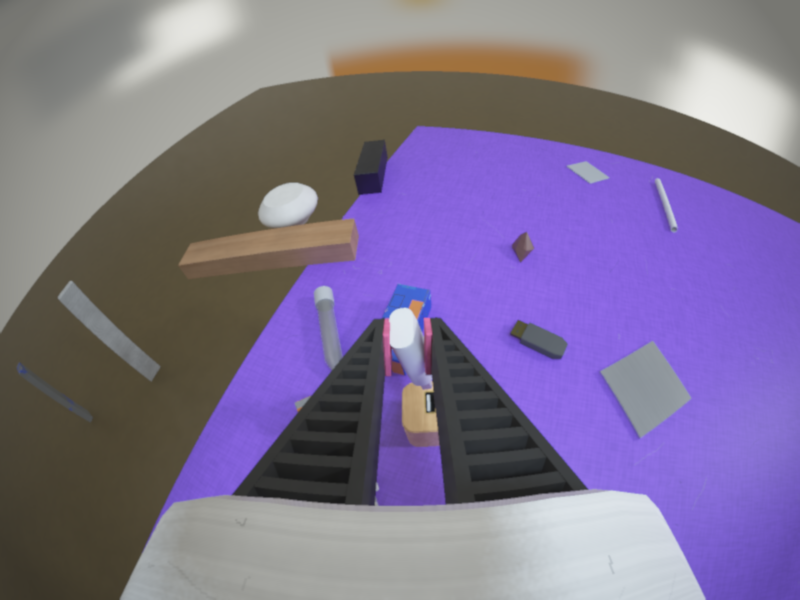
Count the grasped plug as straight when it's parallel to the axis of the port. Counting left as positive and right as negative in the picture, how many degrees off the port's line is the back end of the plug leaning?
9°

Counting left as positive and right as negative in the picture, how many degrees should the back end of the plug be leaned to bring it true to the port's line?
-9°

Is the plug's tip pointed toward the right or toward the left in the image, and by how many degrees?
Toward the right, 9°
